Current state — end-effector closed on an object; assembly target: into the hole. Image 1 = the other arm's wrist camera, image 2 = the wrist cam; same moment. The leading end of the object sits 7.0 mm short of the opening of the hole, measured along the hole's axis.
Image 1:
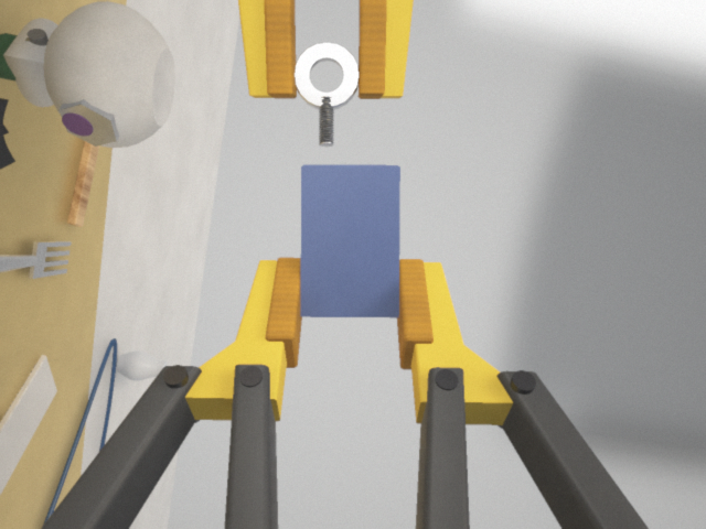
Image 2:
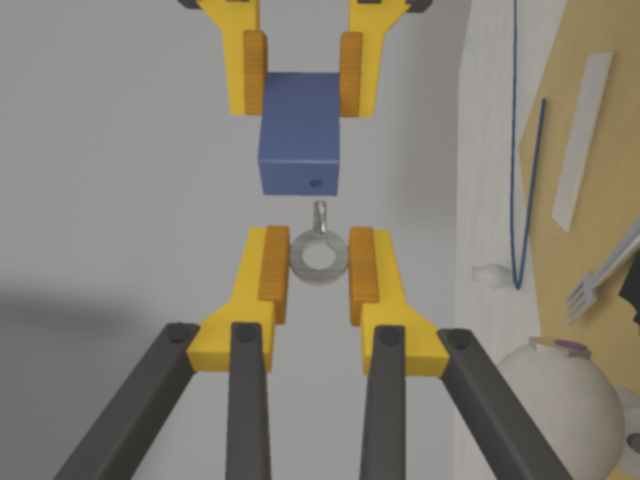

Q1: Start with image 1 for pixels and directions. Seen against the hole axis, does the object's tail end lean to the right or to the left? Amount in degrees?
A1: 0 degrees

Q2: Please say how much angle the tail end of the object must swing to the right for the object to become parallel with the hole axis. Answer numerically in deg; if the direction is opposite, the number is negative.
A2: 0

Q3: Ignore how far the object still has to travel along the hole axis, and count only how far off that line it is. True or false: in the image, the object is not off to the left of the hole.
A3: False

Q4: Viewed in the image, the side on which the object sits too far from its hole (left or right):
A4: Left
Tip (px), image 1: (326, 145)
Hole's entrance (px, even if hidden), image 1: (330, 172)
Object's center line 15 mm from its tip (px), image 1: (326, 87)
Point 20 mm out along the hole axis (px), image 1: (330, 95)
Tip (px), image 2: (319, 203)
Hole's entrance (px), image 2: (316, 183)
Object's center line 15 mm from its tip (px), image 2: (319, 247)
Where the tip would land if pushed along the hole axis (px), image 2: (320, 184)
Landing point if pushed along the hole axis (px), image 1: (326, 172)
